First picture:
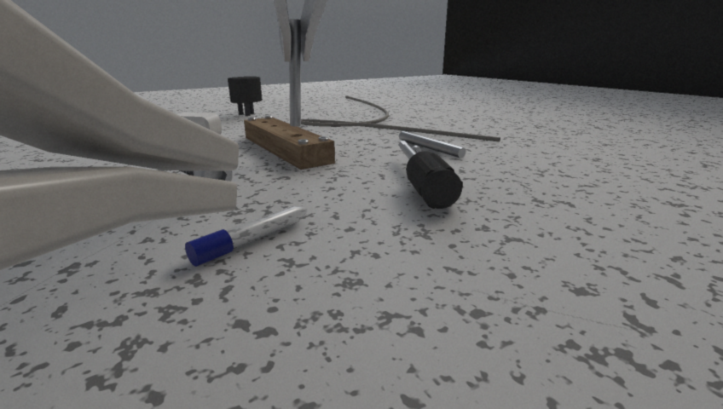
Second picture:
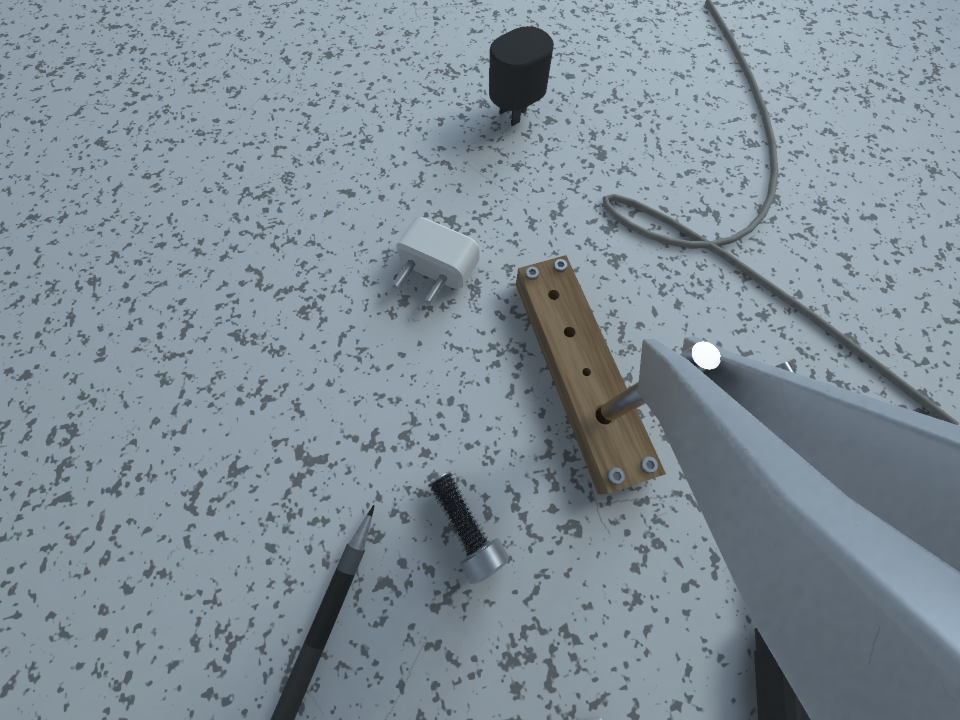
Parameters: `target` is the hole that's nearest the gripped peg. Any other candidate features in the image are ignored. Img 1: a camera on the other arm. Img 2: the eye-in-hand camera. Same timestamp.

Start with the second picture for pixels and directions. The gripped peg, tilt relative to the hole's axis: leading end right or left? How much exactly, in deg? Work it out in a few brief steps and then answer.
Leading end at [609, 411]
50 mm back along its center line: [670, 376]
If it were straight, that would be at [660, 375]
The difference has a component of 10.4 px right
At about 3.29 px/mm, that's 10.4 / 3.29 = 3.2 mm
Its tail end leans asin(3.2 / 50) = 4° that way, so its leading end points left
Answer: left, 4°
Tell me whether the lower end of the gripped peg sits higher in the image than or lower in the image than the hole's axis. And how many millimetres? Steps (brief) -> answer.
Leading end at [609, 411], hole at [604, 415]
Gap along the axis ≈ 7.0 mm
Pushed straight in, it lands at [605, 414]
Its miss has a component of 0.2 px up in the image
Scale that way ≈ 2.26 px/mm
Offset = 0.2 / 2.26 = 0.1 mm
Answer: higher, 0.1 mm
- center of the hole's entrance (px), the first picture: [295, 135]
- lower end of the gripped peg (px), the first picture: [295, 125]
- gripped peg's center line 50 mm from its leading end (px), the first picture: [294, 49]
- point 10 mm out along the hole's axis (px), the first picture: [294, 121]
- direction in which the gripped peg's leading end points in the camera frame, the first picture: [-0.06, 0.93, 0.37]
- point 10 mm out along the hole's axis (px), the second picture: [612, 410]
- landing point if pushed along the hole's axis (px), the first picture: [295, 135]
